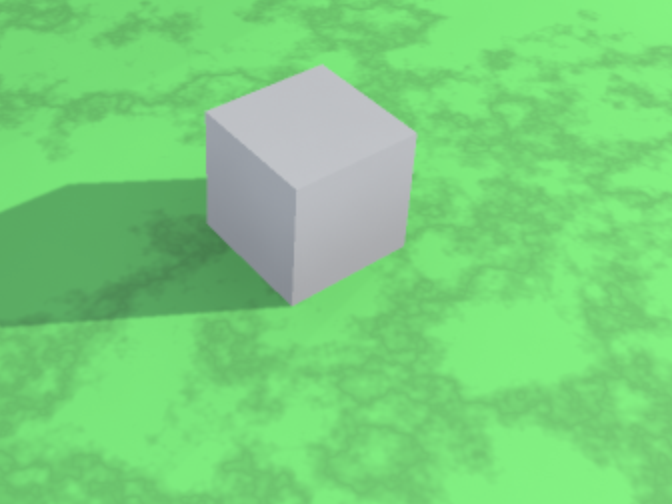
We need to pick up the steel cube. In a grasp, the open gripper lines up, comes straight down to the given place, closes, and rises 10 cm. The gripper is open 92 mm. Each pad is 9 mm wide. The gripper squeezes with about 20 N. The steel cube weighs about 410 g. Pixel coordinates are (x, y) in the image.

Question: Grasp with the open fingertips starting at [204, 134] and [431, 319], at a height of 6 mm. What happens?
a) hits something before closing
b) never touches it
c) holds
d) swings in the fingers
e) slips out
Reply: c
